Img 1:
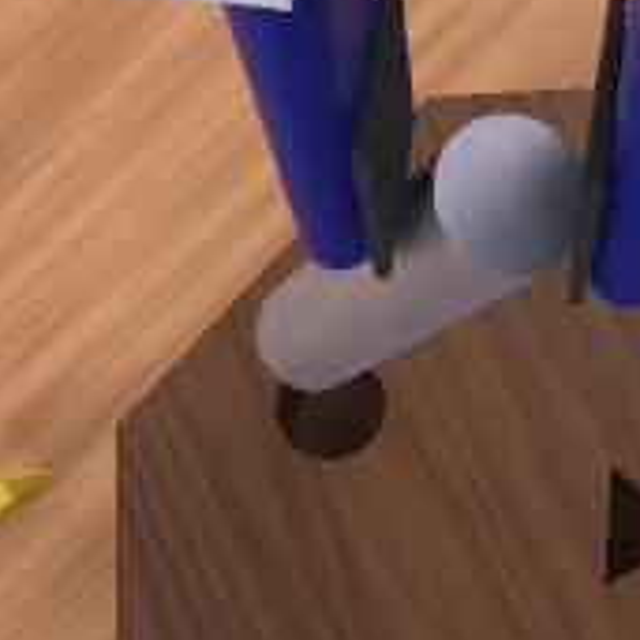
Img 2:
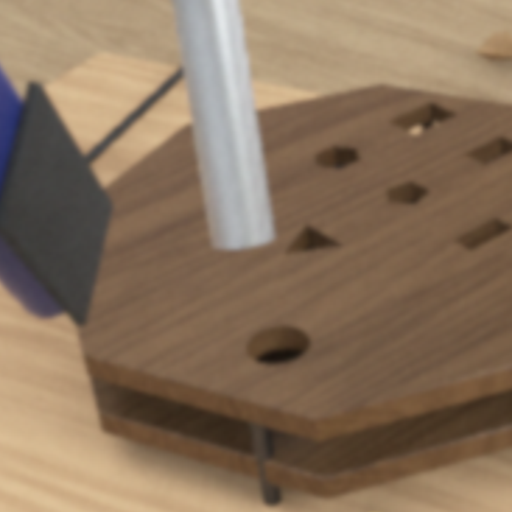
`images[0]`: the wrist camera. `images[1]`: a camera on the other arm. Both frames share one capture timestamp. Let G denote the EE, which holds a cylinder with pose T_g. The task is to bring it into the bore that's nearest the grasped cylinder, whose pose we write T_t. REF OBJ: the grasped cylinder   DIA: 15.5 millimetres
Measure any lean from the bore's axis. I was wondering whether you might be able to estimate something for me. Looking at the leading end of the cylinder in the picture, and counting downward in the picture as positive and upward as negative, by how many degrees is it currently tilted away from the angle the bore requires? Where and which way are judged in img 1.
-2°
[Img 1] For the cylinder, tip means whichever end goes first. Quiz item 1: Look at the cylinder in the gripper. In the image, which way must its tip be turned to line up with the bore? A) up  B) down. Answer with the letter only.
B
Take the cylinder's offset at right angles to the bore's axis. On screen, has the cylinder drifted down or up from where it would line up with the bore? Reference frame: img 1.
Up
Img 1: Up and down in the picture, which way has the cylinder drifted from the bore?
Up
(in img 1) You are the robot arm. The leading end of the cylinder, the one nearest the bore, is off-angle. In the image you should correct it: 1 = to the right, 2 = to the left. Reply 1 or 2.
1
